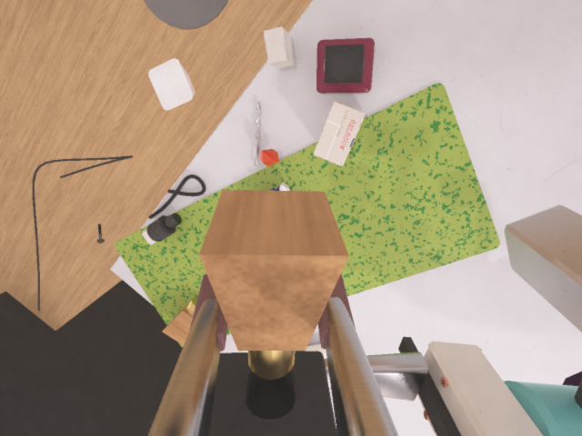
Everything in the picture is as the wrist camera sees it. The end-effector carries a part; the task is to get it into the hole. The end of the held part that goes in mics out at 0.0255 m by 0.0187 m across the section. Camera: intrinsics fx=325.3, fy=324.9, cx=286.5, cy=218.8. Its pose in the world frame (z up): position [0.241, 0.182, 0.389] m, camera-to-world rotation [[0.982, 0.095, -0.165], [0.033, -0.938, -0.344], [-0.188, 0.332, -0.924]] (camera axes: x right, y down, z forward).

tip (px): [271, 353]
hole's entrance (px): [271, 386]
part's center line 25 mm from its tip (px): [272, 307]
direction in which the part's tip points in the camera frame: [-0.04, 0.89, 0.45]
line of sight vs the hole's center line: 37°
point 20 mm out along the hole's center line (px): [270, 352]
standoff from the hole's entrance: 16 mm
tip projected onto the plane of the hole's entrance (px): [271, 380]
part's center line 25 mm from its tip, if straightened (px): [271, 306]
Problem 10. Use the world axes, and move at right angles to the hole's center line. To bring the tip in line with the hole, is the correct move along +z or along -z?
+z
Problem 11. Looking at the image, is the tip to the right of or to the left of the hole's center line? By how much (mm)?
0 mm
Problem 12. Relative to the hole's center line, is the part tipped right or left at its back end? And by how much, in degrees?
1° right
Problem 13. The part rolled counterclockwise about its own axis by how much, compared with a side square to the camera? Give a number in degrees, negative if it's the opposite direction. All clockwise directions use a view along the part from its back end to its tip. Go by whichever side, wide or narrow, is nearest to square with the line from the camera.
1
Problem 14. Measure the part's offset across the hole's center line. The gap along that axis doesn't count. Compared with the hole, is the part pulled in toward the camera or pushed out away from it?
Pushed out
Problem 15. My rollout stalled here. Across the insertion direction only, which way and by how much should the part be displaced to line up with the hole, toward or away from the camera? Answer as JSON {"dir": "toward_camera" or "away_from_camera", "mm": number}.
{"dir": "toward_camera", "mm": 3}
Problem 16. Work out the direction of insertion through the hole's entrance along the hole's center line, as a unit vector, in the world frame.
[0.00, -1.00, -0.09]
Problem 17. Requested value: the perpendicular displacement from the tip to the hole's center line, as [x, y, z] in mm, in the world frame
[0.4, -0.2, 2.7]
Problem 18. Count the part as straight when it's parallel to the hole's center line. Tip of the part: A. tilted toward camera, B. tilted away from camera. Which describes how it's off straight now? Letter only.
B
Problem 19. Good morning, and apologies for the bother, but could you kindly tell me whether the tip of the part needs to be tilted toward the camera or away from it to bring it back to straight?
Toward
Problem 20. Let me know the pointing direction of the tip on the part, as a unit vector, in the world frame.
[-0.03, -0.99, -0.12]
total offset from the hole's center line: 3 mm
